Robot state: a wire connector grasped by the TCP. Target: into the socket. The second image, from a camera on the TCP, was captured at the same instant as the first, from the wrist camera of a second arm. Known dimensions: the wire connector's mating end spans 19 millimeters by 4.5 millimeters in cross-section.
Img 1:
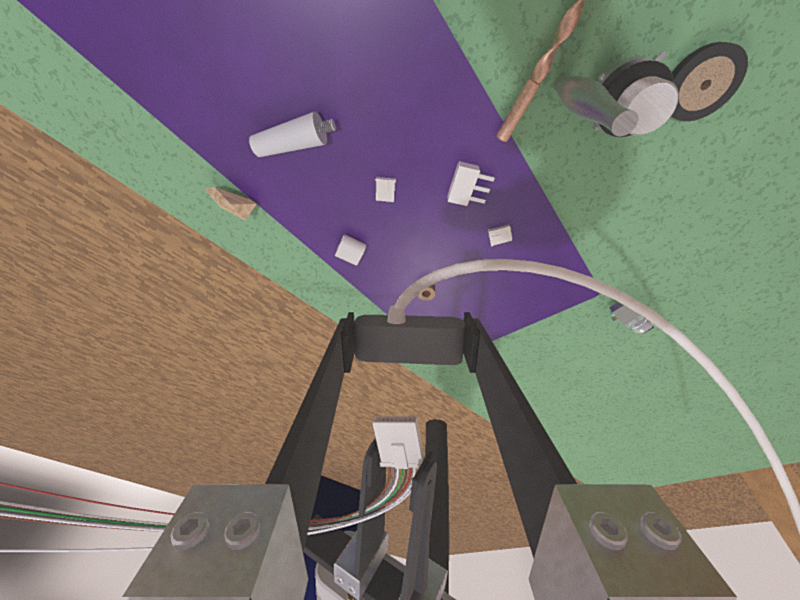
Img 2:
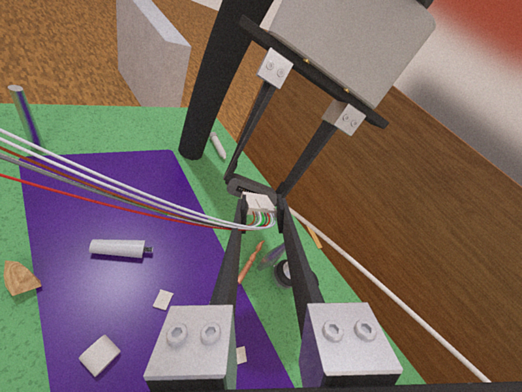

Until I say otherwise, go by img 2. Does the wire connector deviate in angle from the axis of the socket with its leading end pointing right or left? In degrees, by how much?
7.5 degrees left
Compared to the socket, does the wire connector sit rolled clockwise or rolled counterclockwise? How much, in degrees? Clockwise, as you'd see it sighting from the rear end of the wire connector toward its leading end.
9.0 degrees counterclockwise
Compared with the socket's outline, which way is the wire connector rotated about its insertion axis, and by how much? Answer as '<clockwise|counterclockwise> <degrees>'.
counterclockwise 9.0
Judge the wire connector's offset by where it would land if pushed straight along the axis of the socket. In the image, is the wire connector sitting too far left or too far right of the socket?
Right
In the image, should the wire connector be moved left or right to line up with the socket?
Left
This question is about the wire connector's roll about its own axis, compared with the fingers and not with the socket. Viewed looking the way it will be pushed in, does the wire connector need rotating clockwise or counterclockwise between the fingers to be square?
counterclockwise
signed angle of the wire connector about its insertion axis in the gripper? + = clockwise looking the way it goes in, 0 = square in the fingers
+16.7°
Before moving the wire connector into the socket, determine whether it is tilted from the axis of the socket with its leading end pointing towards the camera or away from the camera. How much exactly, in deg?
6.9 degrees towards
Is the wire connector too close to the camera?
Yes.
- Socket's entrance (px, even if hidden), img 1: (396, 355)
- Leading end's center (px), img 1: (394, 419)
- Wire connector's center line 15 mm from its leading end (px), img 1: (400, 447)
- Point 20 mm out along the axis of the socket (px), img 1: (396, 395)
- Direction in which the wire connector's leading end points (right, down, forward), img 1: [-0.17, -0.94, -0.29]
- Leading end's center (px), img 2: (254, 196)
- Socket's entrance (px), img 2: (247, 192)
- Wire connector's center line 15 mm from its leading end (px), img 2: (259, 206)
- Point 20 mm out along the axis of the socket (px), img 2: (249, 201)
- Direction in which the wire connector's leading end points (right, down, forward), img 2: [-0.27, -0.46, 0.85]
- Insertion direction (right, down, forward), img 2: [-0.12, -0.39, 0.91]
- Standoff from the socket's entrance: 26.8 mm
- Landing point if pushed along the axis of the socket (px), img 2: (251, 184)
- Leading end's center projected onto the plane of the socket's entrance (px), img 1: (394, 363)
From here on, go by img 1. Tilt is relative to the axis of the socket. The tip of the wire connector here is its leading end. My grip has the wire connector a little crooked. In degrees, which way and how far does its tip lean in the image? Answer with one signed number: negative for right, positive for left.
10.1°
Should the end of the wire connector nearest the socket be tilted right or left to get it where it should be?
right
